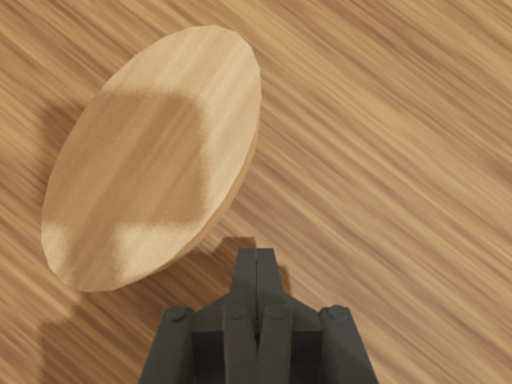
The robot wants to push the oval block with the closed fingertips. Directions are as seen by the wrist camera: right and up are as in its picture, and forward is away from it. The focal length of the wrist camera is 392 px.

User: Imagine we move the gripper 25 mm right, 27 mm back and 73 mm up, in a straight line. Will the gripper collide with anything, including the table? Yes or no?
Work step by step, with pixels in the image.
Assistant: Path of the gripper's tip: [255, 274] to [351, 21]
Height above the table: 15 mm to 50 mm
Nothing is in the way.
Answer: No

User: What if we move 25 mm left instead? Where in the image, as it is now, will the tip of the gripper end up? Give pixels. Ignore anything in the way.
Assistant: [179, 274]

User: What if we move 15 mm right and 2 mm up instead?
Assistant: [300, 269]

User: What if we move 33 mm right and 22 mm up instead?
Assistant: [354, 209]

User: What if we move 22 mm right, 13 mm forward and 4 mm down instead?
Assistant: [316, 278]

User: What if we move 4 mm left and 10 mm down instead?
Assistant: [243, 304]

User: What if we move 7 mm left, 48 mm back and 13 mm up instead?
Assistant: [225, 259]
